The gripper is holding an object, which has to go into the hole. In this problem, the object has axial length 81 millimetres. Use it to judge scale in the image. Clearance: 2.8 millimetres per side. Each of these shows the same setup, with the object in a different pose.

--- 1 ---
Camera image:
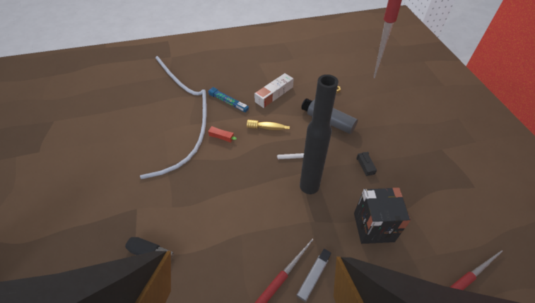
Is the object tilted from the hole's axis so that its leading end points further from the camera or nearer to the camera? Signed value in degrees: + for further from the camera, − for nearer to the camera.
-3
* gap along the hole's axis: 0.0067 m

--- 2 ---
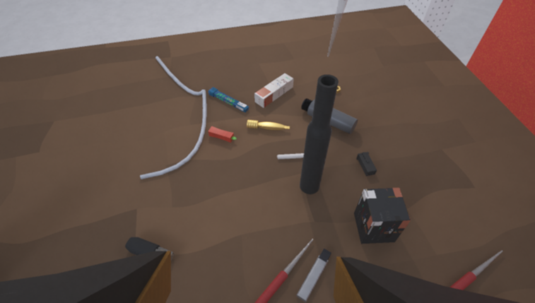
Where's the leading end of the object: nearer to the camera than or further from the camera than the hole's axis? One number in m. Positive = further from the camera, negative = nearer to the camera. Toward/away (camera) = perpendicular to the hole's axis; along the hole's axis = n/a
-0.0018
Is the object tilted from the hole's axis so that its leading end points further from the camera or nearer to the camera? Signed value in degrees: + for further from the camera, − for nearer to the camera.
2
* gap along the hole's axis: 0.0221 m

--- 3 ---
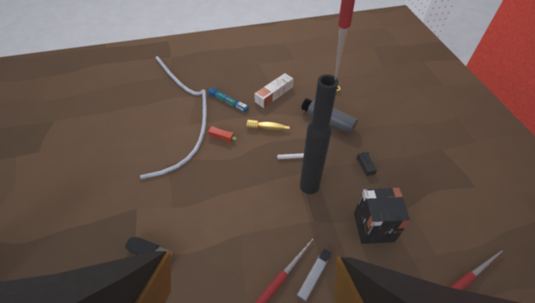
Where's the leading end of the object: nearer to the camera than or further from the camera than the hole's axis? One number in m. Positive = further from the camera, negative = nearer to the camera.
-0.0053
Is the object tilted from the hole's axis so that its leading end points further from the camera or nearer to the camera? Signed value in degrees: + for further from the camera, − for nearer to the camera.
2
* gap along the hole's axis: 0.0062 m

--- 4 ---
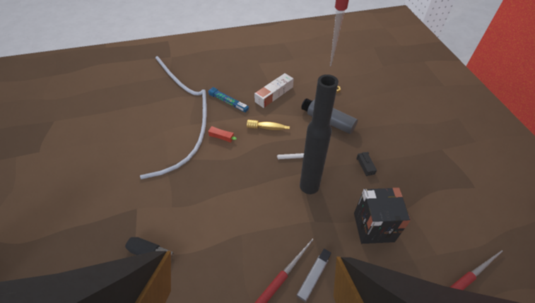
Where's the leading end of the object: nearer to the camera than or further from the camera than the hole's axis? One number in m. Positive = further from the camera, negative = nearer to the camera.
0.0000
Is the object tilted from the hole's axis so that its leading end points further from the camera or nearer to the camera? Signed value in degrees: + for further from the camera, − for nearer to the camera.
0
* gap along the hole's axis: 0.0135 m

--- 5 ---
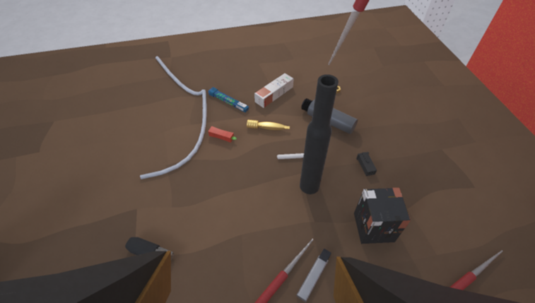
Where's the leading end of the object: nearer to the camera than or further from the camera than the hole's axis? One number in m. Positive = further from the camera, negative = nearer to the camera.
0.0042
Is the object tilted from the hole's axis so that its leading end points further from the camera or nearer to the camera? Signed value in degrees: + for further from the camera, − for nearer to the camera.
-8
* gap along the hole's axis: 0.0112 m
